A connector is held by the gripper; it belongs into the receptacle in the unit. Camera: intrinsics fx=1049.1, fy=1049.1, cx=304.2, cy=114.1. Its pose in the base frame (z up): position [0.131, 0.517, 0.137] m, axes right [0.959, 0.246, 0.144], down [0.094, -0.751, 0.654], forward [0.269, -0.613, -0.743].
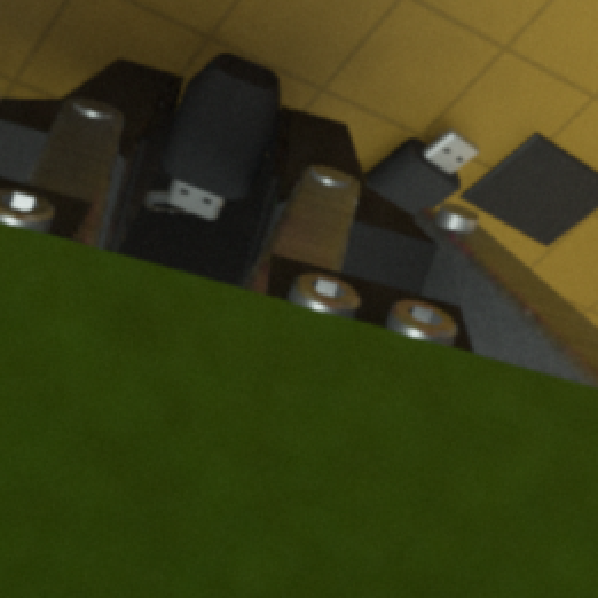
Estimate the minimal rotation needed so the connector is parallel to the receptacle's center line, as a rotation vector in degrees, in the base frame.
[2, 0, 7]

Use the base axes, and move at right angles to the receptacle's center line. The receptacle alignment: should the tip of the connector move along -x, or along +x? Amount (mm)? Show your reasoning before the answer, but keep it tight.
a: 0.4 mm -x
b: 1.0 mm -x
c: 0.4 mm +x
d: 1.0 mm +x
Move right ≈ -2.8 mm, along [0.97, 0.00, 0.23]
Move farther from the camera ≈ 7.3 mm, along [0.23, 0.00, -0.97]
x: -2.8 × 0.97 + 7.3 × 0.23 = -1.0 mm
=> b

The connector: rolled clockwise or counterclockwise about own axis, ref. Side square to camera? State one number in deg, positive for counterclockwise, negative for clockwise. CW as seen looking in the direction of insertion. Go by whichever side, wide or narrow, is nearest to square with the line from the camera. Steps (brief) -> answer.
Across its leading end, its midline runs from [166, 197] to [216, 217]
Square to the camera, that would run from [166, 197] to [216, 217]
So it's rolled about 0°
=> 0

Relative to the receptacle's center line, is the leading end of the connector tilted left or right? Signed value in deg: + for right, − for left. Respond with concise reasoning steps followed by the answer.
Leading end at [191, 207]
20 mm back along its center line: [232, 106]
If it were straight, that would be at [217, 108]
The difference has a component of 14.8 px right
At about 7.12 px/mm, that's 14.8 / 7.12 = 2.1 mm
Its rear end leans asin(2.1 / 20) = 6° that way, so its leading end points left
=> -6

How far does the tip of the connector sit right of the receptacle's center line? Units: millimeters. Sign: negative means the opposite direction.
2.8

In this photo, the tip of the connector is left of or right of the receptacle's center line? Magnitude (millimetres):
right, 2.8 mm

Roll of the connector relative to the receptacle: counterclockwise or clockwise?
clockwise

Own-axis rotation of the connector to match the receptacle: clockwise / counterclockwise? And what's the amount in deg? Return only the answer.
counterclockwise, 19°

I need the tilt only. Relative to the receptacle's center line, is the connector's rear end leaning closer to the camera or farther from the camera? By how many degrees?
farther, 4°

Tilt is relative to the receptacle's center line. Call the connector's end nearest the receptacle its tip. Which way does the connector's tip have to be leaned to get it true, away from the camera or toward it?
Away

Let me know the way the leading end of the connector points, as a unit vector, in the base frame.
[-0.12, -0.99, 0.04]

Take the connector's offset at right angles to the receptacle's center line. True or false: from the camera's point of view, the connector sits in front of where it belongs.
True

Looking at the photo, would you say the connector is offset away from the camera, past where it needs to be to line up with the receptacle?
No

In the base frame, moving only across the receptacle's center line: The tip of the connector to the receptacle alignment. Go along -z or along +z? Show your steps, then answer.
Move right ≈ -2.8 mm, along [0.97, 0.00, 0.23]
Move farther from the camera ≈ 7.3 mm, along [0.23, 0.00, -0.97]
z: -2.8 × 0.23 + 7.3 × -0.97 = -7.7 mm
=> -z

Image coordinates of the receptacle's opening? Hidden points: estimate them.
[174, 202]

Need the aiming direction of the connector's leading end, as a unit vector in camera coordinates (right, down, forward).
[-0.35, 0.76, 0.54]

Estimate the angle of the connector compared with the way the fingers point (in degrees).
71°

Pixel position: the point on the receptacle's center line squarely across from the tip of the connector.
[181, 171]

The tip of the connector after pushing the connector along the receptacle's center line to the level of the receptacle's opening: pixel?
[183, 237]

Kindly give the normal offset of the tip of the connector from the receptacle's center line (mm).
7.8 mm
